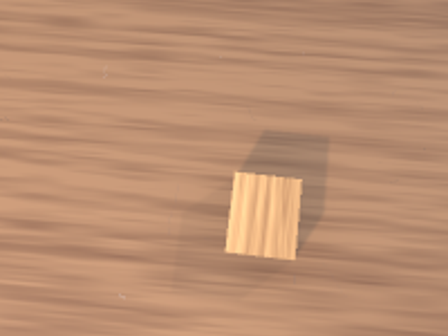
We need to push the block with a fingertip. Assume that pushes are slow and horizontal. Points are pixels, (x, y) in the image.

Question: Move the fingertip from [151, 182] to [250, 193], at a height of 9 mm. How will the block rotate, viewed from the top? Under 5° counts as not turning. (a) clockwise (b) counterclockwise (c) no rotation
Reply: a
